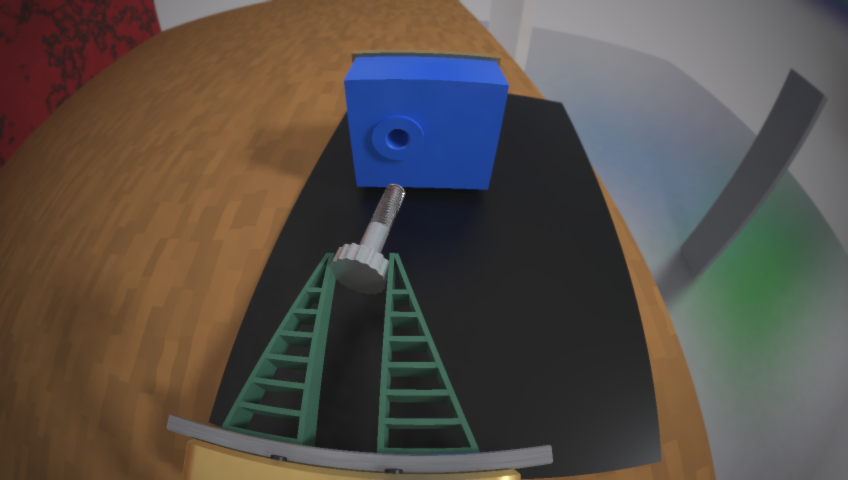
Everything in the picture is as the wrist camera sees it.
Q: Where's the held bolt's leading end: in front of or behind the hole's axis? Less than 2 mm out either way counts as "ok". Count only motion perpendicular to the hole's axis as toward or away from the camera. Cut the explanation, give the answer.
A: Behind
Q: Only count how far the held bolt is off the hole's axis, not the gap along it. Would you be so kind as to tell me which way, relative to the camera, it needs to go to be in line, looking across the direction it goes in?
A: Toward the camera
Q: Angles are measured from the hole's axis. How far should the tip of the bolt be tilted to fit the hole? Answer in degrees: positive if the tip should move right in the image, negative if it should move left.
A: -13.3°
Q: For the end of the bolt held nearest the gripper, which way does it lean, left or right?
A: left
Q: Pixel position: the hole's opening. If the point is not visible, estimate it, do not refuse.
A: (397, 139)
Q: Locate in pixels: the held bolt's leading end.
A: (395, 191)
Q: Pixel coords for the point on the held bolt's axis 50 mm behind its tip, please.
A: (360, 270)
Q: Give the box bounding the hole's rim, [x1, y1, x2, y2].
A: [386, 130, 408, 148]
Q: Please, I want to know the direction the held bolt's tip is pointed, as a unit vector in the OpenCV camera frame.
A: [0.23, -0.73, 0.64]
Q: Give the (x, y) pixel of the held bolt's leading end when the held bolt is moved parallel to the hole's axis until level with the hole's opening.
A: (398, 160)
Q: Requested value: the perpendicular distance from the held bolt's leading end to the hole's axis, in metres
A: 0.0139 m
